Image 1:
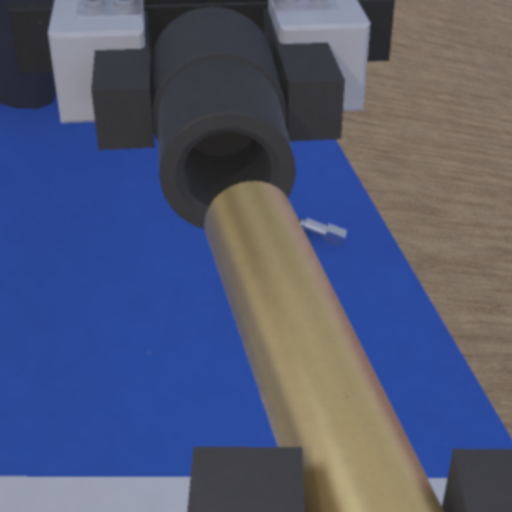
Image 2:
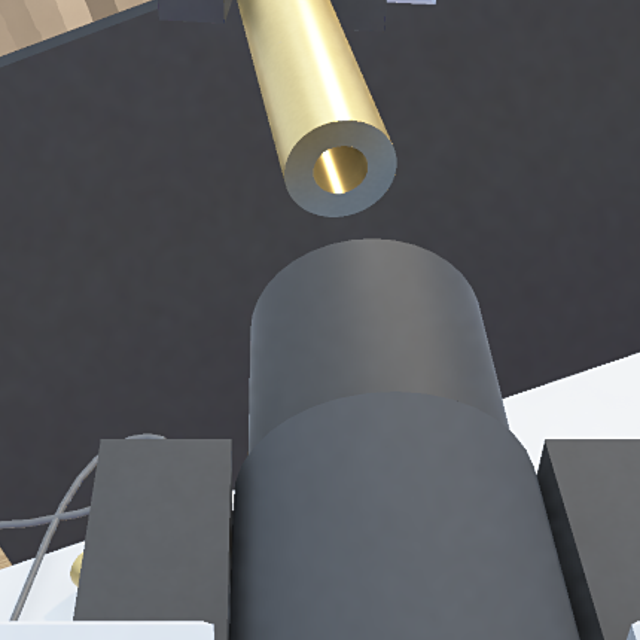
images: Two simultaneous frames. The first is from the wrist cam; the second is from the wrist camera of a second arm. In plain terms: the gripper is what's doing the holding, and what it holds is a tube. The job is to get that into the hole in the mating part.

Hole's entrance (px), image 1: (228, 175)
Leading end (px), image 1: (248, 221)
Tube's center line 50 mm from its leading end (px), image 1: (323, 399)
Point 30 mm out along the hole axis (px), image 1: (239, 253)
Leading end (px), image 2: (340, 170)
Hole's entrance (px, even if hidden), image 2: (365, 329)
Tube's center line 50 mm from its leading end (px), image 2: (291, 27)
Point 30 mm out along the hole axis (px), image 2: (350, 201)
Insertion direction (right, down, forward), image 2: [-0.01, 0.60, -0.80]
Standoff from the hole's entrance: 28.9 mm
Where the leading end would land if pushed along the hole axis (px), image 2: (353, 291)
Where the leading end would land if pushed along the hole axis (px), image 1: (236, 149)
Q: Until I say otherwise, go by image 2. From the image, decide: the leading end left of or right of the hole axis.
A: Left
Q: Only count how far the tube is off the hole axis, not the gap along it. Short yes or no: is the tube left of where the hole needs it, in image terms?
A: Yes
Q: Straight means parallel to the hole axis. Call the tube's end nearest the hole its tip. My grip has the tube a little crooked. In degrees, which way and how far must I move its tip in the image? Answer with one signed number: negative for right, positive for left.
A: 7.3°
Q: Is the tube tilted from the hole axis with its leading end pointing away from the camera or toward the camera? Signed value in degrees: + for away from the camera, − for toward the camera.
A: 1.1
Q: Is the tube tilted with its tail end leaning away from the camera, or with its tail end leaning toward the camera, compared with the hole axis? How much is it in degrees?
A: Toward, 1.1°
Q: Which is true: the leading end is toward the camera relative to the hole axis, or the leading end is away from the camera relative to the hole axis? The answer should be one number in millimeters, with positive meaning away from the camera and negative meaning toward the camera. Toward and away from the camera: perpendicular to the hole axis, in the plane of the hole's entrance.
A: -6.5
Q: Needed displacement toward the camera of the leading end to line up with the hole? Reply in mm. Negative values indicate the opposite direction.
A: -6.5
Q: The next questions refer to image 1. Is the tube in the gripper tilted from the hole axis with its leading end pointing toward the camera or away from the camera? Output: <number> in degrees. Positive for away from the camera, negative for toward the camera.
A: -0.8
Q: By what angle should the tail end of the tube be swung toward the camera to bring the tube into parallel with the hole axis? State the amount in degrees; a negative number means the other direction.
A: 0.8
